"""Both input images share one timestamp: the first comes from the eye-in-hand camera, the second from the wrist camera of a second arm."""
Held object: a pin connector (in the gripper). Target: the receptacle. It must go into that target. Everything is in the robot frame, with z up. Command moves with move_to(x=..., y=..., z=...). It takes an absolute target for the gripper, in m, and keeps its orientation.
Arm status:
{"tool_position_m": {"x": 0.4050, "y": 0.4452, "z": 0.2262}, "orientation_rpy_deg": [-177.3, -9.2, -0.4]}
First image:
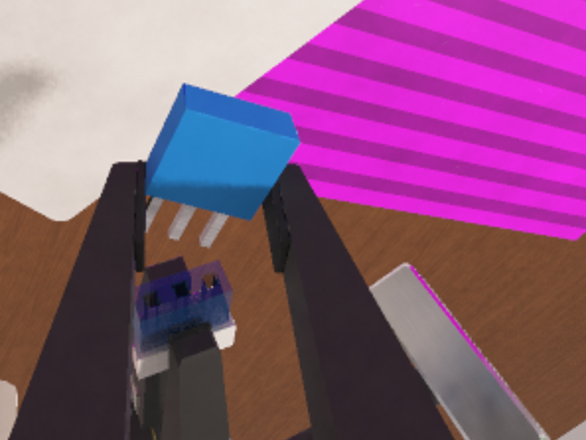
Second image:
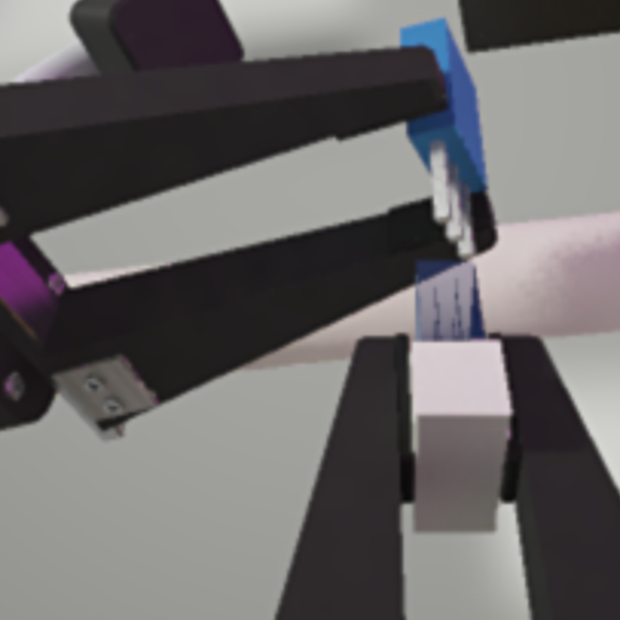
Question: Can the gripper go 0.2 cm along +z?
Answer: move_to(x=0.4050, y=0.4452, z=0.2282)
